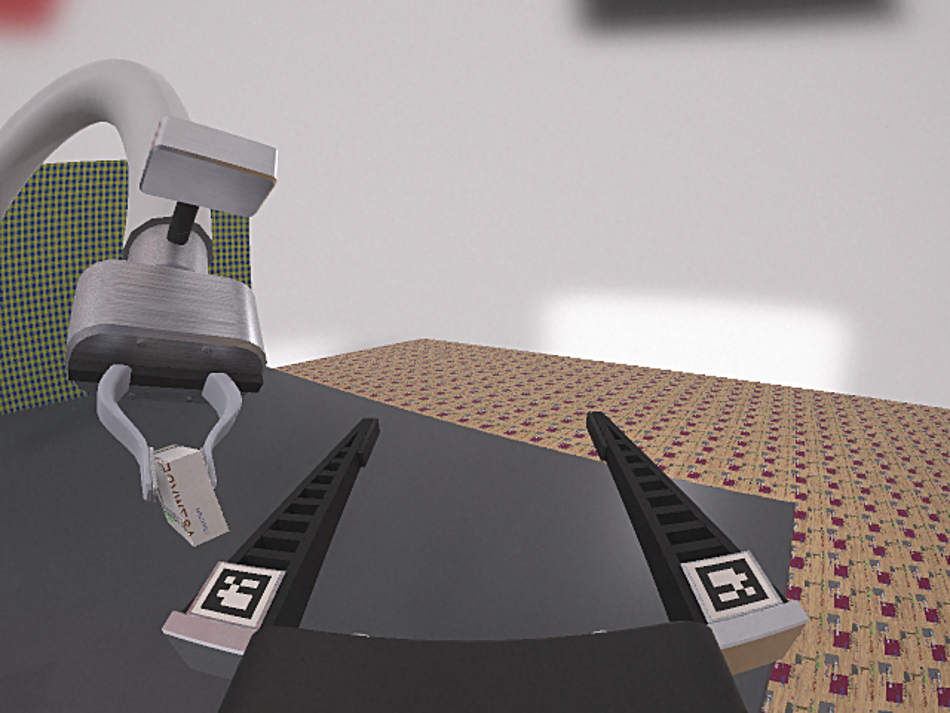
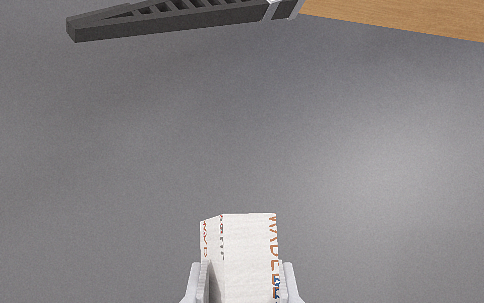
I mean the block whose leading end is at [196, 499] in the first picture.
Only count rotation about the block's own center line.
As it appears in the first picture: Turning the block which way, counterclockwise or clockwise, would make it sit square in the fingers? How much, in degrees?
17 deg clockwise
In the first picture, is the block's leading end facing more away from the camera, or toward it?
toward
